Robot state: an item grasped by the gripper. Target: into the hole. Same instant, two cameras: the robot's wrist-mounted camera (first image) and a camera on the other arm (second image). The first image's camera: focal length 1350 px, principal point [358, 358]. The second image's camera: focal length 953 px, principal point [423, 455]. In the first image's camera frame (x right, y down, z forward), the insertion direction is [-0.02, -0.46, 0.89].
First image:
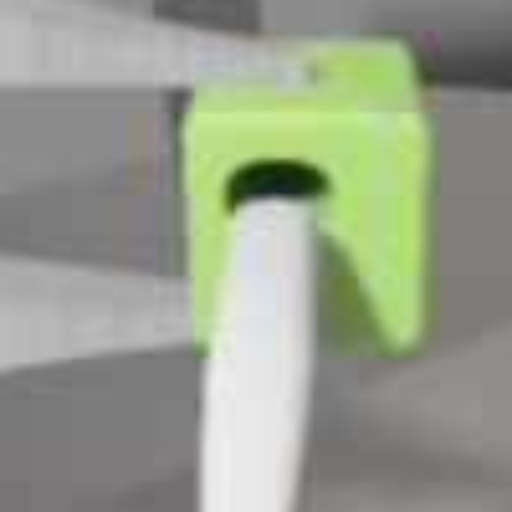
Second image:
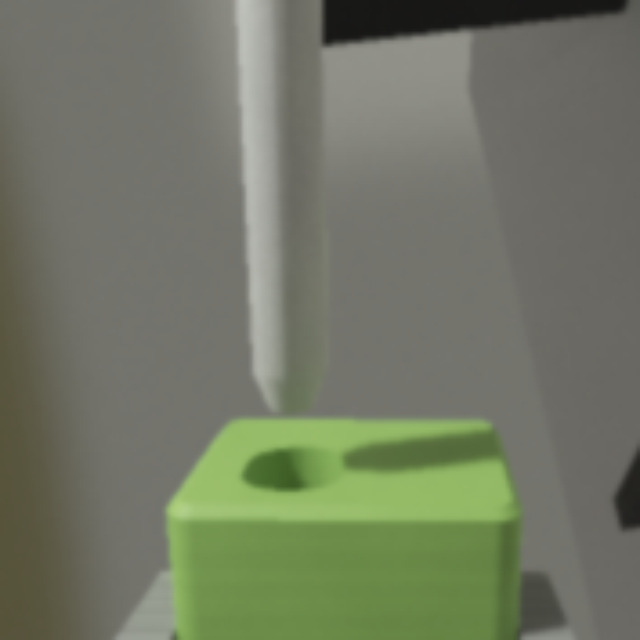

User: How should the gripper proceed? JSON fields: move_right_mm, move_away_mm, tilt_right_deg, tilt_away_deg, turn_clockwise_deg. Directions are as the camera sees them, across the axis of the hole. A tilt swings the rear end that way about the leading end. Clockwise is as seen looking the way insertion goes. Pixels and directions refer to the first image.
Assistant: {"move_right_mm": 0.0, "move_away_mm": 0.0, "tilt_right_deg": 0, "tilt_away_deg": 0, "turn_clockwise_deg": 0}
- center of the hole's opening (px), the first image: [278, 197]
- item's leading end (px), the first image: [276, 216]
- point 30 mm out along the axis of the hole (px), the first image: [270, 292]
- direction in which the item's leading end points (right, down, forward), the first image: [-0.02, -0.46, 0.89]
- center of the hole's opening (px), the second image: [295, 467]
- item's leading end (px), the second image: [293, 404]
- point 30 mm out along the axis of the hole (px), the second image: [285, 168]
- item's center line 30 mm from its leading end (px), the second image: [283, 92]
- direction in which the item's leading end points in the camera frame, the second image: [-0.01, 0.95, 0.30]
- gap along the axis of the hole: 6.8 mm
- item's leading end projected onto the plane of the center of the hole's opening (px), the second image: [295, 467]
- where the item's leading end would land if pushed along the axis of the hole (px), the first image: [278, 197]
